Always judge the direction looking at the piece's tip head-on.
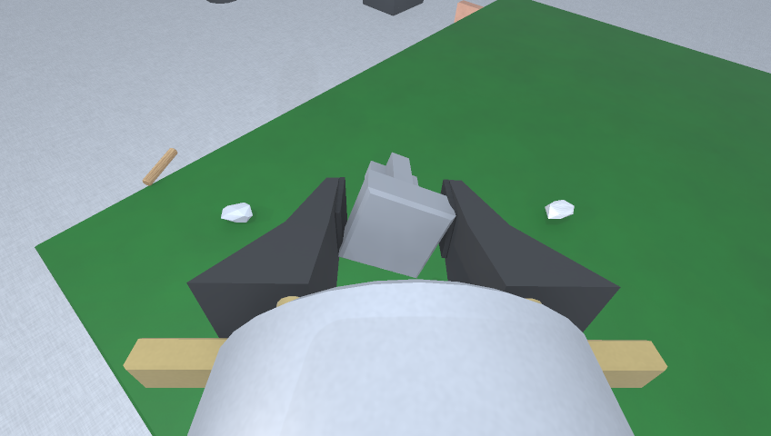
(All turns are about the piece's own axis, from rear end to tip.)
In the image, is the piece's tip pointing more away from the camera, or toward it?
away

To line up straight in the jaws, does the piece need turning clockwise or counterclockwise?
clockwise

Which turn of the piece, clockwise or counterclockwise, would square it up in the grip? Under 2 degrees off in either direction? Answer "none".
clockwise
